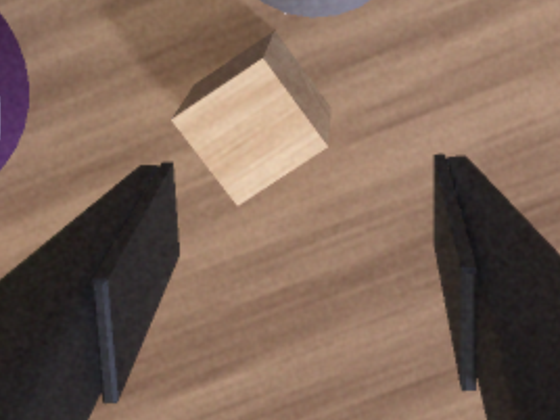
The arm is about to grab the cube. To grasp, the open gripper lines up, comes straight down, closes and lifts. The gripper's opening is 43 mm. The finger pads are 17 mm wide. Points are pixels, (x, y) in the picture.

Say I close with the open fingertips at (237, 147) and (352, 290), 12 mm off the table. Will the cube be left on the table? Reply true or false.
true
